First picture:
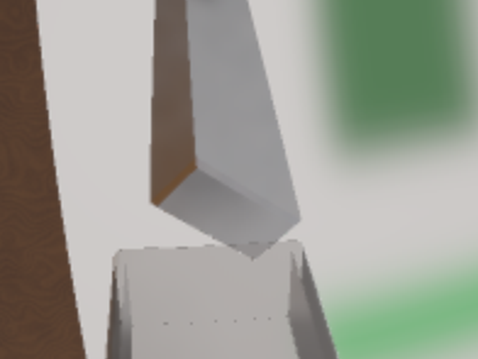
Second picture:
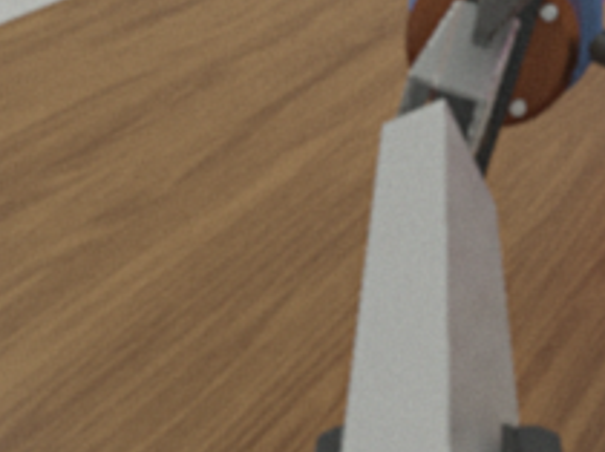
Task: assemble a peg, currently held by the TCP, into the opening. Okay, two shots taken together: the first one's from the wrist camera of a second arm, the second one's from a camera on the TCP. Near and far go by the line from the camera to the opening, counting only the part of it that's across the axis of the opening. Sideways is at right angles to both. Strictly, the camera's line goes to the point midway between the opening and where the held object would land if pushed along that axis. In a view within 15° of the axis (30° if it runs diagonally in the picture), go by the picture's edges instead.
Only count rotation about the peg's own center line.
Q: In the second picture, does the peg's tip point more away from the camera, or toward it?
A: Away

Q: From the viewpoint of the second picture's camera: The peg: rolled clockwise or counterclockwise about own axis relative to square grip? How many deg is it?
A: 24° counterclockwise

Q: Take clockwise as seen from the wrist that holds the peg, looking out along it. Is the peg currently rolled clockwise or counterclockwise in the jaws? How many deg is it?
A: 24° counterclockwise
